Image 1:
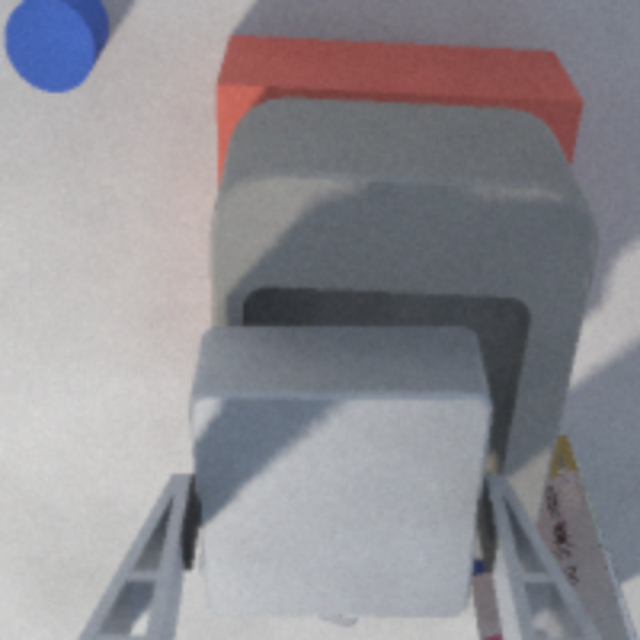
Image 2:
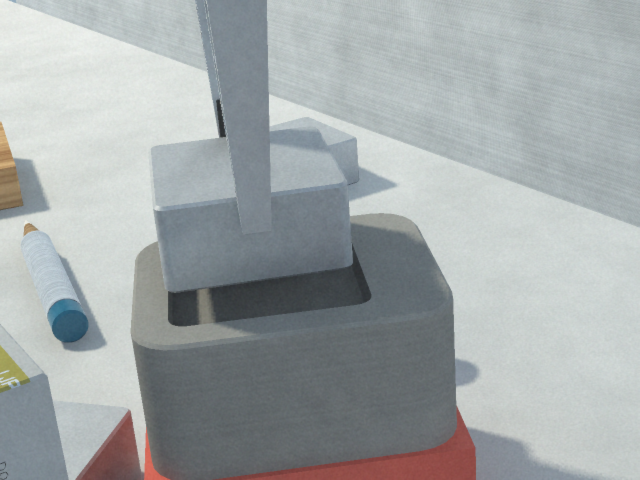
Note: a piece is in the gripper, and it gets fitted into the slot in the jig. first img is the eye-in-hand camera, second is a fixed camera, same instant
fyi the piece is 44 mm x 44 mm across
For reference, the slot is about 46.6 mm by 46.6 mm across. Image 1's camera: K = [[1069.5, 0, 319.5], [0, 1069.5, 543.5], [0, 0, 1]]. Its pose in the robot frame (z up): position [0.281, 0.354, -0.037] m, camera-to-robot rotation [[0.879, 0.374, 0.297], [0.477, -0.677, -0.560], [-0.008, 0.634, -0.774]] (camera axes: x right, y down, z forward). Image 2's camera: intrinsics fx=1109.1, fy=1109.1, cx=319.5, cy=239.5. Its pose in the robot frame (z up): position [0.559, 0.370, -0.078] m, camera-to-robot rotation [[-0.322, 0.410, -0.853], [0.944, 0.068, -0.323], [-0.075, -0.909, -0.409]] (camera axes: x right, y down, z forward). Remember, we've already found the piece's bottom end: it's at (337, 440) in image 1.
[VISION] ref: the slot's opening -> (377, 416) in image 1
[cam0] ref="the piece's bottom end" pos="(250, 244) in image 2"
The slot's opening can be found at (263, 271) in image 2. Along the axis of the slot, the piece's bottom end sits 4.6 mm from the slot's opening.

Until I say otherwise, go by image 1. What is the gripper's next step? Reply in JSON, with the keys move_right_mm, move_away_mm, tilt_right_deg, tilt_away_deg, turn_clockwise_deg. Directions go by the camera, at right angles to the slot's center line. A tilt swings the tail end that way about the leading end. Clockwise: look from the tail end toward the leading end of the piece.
{"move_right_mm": 7.0, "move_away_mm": -1.6, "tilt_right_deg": 0, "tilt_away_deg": 0, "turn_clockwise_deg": 2}
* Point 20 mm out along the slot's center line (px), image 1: (382, 484)
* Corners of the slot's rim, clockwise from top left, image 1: (242, 285), (534, 298), (492, 526), (243, 517)
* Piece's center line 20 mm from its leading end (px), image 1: (338, 511)
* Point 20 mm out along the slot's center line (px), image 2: (255, 195)
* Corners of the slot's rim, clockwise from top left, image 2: (168, 244), (344, 223), (374, 302), (168, 328)
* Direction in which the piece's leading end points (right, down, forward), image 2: [0.07, 0.91, 0.41]
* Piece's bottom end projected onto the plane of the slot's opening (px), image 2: (252, 260)
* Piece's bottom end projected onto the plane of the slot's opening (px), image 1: (337, 425)
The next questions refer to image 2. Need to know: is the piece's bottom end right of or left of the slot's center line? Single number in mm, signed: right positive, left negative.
-2
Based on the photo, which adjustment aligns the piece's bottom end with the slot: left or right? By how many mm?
Right, 2 mm
